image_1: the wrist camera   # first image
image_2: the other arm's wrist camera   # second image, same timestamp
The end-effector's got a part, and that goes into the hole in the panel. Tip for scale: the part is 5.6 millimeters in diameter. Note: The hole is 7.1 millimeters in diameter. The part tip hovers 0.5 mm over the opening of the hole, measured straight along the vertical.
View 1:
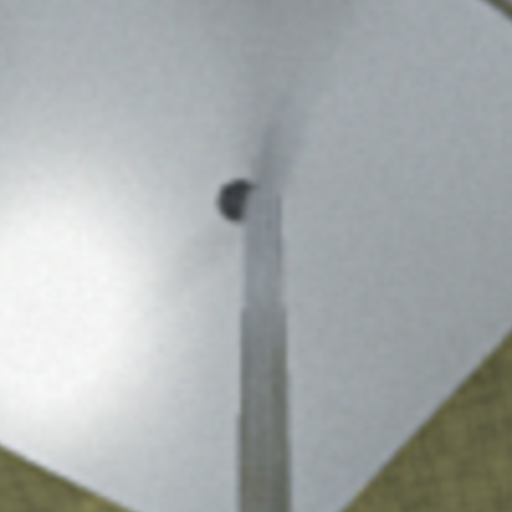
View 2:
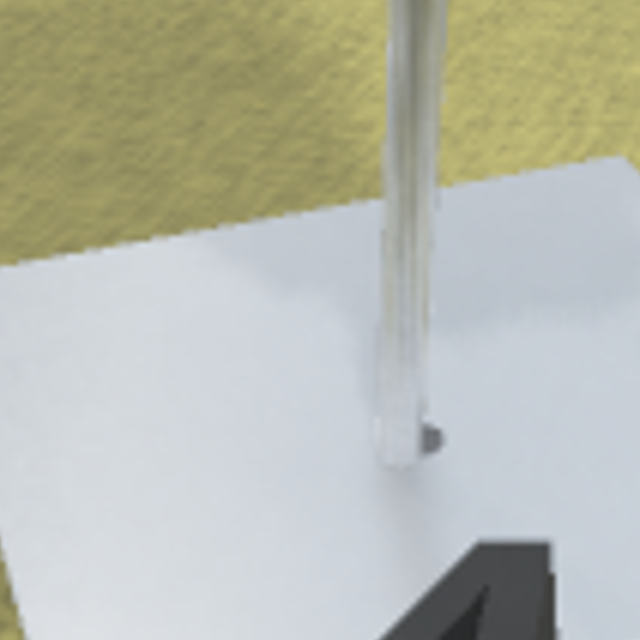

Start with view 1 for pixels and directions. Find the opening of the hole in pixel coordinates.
[239, 201]
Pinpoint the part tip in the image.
[263, 202]
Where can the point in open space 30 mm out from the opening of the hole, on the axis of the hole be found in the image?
[236, 309]
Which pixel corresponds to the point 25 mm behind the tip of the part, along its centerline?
[263, 269]
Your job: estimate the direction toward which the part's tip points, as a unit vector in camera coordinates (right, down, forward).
[0.00, -0.57, 0.82]
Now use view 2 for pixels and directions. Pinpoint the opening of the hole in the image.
[414, 440]
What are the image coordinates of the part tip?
[398, 451]
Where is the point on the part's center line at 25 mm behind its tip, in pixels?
[406, 275]
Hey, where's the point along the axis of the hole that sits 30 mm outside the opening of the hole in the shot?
[398, 214]
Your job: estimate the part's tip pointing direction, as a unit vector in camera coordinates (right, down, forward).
[-0.14, 0.70, 0.70]
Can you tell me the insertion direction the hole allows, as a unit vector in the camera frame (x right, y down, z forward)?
[-0.03, 0.76, 0.65]
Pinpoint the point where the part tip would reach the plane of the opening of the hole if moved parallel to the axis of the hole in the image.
[398, 454]
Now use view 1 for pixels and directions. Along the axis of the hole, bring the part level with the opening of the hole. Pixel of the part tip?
[263, 200]
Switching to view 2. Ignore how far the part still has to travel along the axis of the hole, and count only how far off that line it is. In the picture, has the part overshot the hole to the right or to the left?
It has overshot to the left.
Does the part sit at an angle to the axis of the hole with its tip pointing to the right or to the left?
left
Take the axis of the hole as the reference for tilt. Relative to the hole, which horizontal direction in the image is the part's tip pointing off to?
Left
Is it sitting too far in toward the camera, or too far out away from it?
Too far in toward the camera
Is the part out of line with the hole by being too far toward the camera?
Yes
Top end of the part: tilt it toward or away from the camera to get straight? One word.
away
